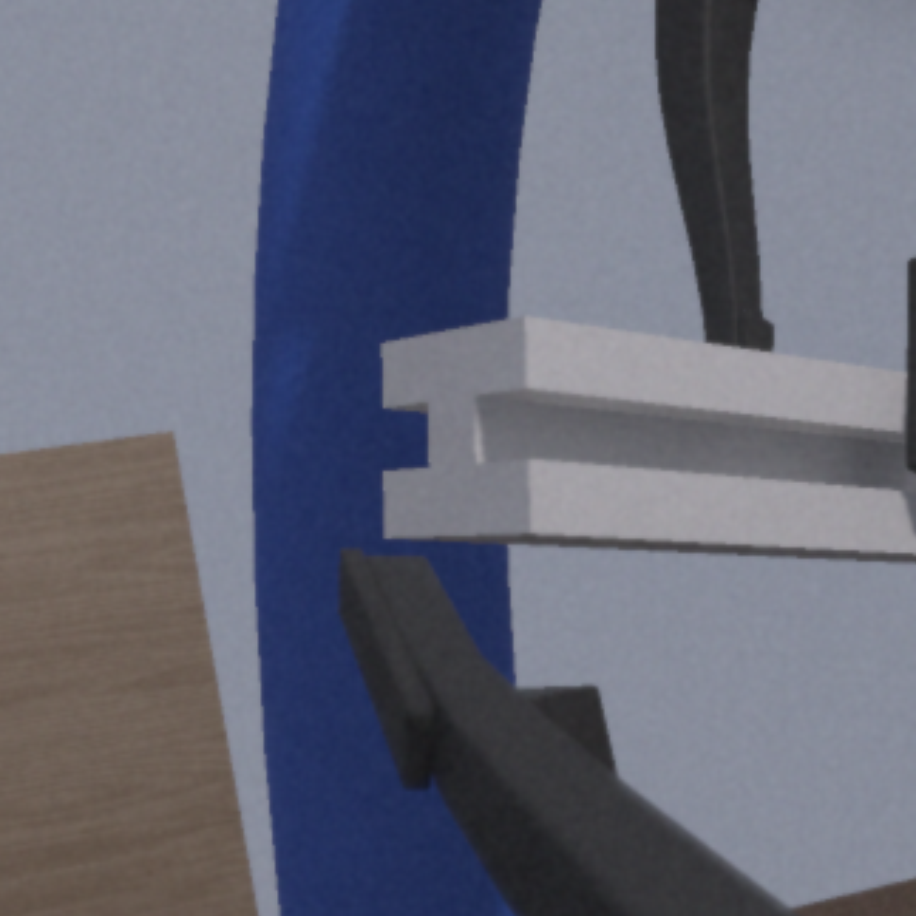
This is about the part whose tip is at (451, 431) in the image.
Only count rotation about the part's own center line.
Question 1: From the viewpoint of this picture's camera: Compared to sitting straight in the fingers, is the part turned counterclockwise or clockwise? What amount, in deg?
7° clockwise
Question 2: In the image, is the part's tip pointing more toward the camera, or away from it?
toward
